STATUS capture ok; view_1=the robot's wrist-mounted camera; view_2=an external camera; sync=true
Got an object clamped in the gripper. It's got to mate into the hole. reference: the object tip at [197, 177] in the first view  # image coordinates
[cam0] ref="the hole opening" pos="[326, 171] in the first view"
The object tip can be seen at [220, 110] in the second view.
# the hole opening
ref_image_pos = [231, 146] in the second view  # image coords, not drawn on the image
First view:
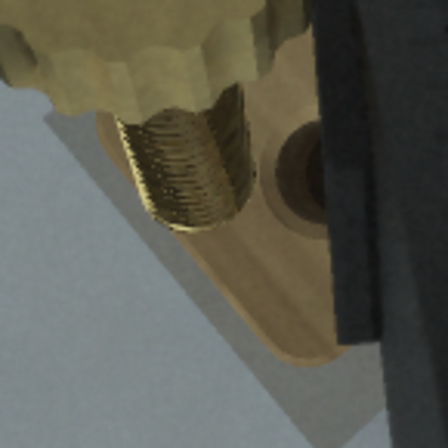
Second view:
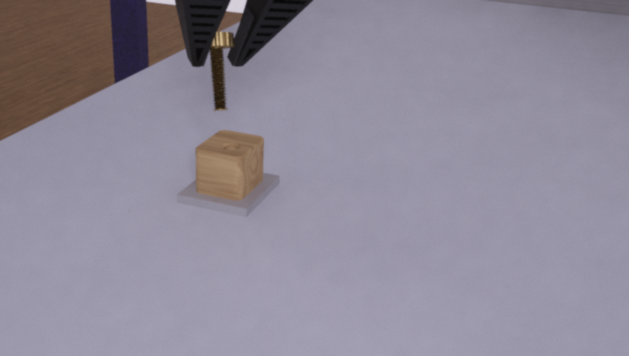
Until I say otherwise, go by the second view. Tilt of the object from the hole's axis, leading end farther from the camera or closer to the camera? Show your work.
If it were straight, the object would be seen about 71° from end-on
It's seen about 91° from end-on
Its tail end leans 91 - 71 = 20° farther from the camera, so its leading end points closer to the camera
Answer: closer
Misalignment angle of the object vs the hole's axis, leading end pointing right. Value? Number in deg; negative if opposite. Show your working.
Leading end at [220, 110]
30 mm back along its center line: [216, 53]
If it were straight, that would be at [220, 55]
The difference has a component of 4.2 px left
At about 1.93 px/mm, that's 4.2 / 1.93 = 2.2 mm
Its tail end leans asin(2.2 / 30) = 4° that way, so its leading end points right
Answer: 4
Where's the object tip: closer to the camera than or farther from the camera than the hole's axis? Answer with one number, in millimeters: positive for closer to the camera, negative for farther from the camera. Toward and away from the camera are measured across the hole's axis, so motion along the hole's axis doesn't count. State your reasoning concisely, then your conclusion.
Leading end at [220, 110], hole at [231, 146]
Gap along the axis ≈ 21.8 mm
Pushed straight in, it lands at [220, 148]
Its miss has a component of 2.1 px closer to the camera
Scale that way ≈ 0.68 px/mm
Offset = 2.1 / 0.68 = 3.1 mm
Answer: 3.1
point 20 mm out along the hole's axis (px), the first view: [297, 169]
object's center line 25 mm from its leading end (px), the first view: [158, 14]
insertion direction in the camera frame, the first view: [0.01, 0.17, 0.98]
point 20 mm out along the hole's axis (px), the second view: [231, 111]
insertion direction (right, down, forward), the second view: [-0.05, 0.91, 0.41]
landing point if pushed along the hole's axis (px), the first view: [244, 178]
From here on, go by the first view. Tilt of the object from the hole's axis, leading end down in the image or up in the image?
down
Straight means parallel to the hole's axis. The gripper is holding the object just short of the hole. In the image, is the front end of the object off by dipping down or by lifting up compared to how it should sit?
down
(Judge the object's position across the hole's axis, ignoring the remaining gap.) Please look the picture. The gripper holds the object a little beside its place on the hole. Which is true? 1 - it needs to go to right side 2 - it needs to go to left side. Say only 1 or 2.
1
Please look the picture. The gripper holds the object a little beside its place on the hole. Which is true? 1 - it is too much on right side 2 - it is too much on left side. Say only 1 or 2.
2
